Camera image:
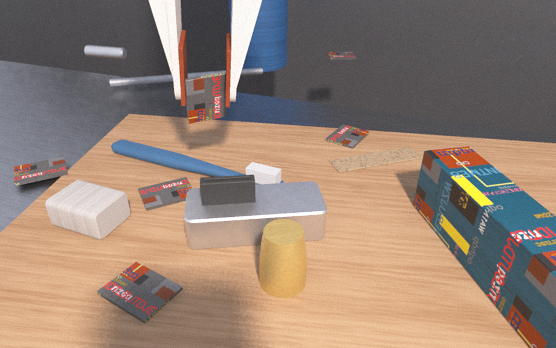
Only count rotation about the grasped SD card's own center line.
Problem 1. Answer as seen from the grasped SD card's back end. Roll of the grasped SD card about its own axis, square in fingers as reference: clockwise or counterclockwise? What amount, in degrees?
19° counterclockwise
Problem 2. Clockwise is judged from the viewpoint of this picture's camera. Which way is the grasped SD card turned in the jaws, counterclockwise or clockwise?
counterclockwise
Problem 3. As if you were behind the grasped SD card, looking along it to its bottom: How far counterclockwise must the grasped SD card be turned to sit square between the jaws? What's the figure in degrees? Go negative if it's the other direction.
-19
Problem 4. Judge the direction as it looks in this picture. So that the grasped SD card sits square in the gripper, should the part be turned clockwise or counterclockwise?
clockwise
